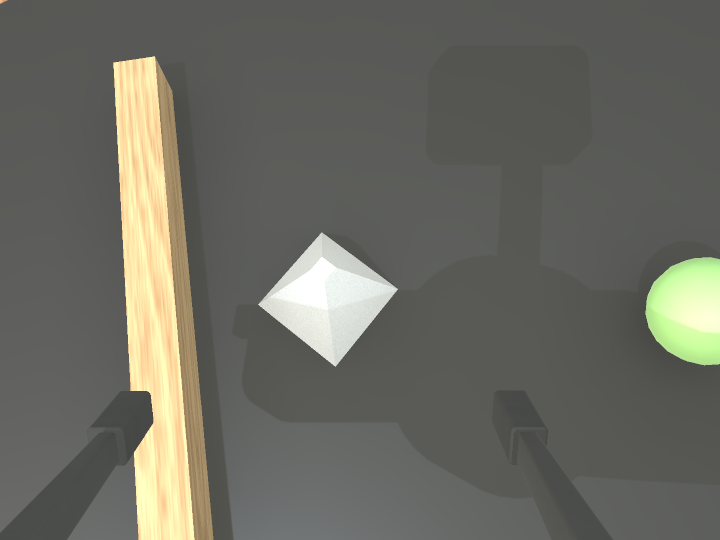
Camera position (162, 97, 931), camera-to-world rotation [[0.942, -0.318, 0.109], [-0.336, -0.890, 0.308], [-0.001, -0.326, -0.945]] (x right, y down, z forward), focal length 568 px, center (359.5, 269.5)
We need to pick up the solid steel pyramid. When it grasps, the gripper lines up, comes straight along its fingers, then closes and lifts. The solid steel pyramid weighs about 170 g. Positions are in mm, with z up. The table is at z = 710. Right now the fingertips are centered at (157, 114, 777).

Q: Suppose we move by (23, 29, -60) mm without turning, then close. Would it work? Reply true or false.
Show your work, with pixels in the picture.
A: Open fingertips: (247, 329) and (481, 329)
Their height above the table: 8 mm
Way in: clear.
The fingers overlap it by 8 mm from their tips.
They meet a corner or a slope.
That's too steep for friction to hold.
Answer: false

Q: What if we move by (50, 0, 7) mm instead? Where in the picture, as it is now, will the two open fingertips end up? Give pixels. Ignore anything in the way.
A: (328, 339) and (670, 339)
